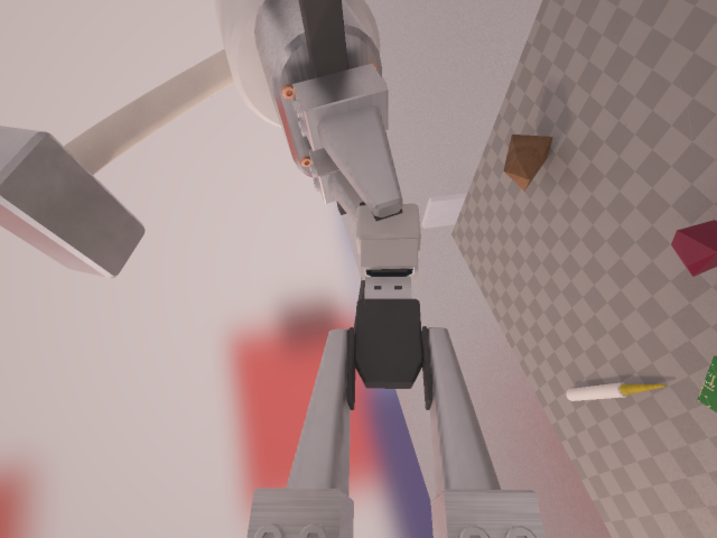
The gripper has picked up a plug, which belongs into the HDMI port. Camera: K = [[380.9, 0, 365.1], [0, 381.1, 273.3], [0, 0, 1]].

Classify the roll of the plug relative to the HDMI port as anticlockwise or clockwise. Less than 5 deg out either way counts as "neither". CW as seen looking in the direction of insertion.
neither
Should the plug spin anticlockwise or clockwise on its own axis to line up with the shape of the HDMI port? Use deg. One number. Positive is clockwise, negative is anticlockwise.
0
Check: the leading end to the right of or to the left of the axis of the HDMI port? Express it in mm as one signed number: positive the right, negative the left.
-0.5
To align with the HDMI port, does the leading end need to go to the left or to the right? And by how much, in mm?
Right, 0.5 mm
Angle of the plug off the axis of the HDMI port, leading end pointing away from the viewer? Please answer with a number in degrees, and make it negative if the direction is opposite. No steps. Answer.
+5
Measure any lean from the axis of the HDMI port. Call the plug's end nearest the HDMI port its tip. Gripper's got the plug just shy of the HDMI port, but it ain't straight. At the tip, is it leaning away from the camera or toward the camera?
Away
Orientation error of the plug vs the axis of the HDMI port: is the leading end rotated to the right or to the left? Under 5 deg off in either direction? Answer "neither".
neither
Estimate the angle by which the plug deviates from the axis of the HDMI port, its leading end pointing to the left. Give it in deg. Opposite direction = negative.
-1
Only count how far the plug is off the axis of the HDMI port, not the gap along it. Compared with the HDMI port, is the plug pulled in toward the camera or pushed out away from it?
Pushed out
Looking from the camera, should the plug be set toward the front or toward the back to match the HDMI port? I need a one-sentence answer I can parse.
It should be set toward the front.
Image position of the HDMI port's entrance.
x=389, y=273
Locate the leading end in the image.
x=388, y=280
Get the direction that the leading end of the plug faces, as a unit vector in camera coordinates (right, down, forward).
[0.03, -0.81, 0.59]
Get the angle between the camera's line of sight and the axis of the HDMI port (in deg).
59 deg
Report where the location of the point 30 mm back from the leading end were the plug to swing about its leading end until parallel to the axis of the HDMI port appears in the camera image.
x=390, y=375
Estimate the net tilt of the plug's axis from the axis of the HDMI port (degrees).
5 deg
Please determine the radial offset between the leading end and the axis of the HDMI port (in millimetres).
1.8 mm
